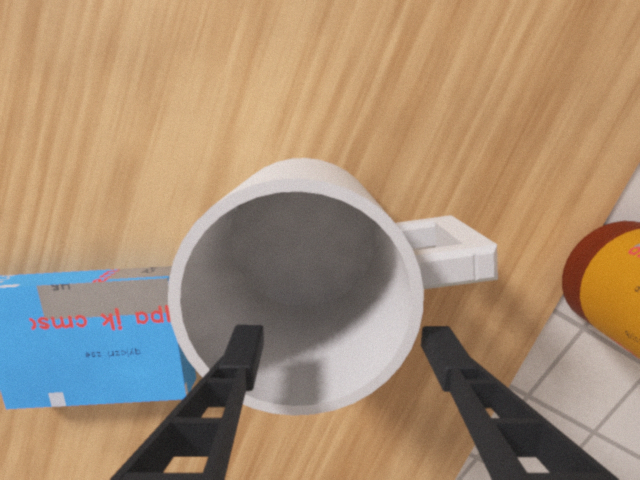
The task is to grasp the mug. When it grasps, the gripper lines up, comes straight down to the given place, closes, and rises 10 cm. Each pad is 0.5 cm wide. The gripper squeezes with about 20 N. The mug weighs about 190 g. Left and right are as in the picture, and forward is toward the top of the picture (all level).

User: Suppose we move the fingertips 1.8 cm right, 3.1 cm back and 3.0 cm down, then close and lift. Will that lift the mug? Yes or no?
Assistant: No

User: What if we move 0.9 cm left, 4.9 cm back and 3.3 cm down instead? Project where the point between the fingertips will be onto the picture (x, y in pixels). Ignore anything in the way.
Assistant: (314, 400)

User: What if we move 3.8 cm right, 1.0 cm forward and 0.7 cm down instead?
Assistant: (453, 297)

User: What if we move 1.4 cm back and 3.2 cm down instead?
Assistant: (337, 330)
